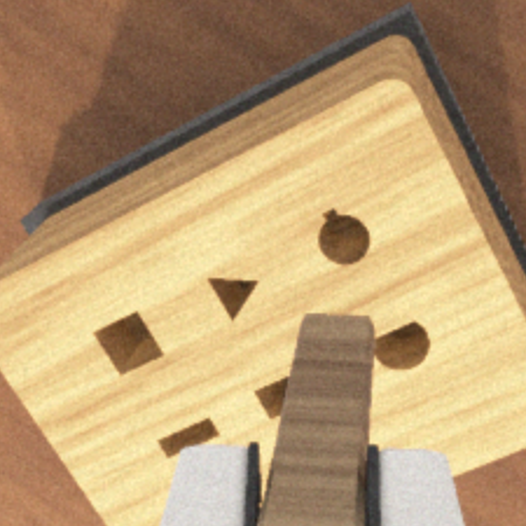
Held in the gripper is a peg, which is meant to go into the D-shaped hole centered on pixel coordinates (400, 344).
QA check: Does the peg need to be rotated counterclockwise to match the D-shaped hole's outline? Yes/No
Yes

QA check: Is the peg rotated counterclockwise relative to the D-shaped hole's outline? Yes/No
No

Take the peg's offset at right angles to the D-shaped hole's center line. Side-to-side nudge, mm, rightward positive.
9.2 mm

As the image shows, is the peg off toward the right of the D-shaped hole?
No

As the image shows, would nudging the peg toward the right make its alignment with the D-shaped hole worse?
No

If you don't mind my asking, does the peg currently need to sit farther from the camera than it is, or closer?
farther

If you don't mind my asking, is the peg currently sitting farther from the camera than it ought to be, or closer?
closer

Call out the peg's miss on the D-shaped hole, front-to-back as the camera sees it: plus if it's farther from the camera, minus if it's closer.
-19.6 mm
